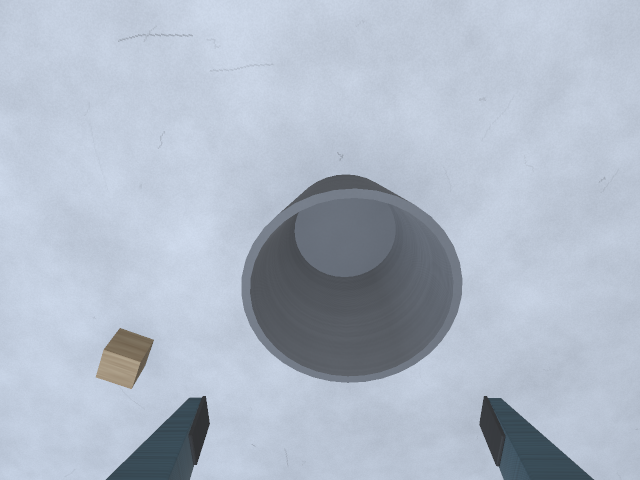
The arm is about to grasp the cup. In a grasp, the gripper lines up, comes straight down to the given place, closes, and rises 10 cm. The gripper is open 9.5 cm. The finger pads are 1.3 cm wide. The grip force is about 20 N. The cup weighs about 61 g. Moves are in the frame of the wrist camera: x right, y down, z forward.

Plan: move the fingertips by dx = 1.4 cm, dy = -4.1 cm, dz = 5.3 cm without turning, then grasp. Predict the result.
A finger hits the cup on the way in.

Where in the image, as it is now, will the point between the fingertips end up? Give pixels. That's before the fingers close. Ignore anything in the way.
(366, 279)

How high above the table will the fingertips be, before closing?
3.9 cm

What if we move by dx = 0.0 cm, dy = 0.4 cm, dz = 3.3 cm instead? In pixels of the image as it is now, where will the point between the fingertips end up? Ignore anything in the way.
(339, 388)

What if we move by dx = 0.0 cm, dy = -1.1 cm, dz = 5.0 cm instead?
(338, 344)
